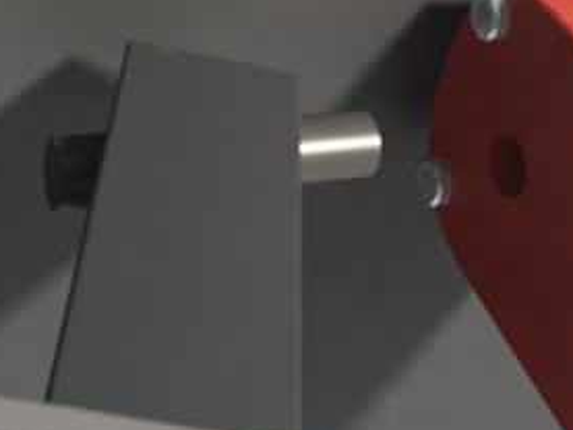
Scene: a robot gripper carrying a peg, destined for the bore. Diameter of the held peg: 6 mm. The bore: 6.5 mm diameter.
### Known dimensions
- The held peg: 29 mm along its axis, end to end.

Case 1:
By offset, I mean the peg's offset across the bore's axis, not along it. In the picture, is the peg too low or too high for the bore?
It's too high in the picture.
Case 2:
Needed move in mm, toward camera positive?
-1.5 mm
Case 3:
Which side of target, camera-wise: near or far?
Near.
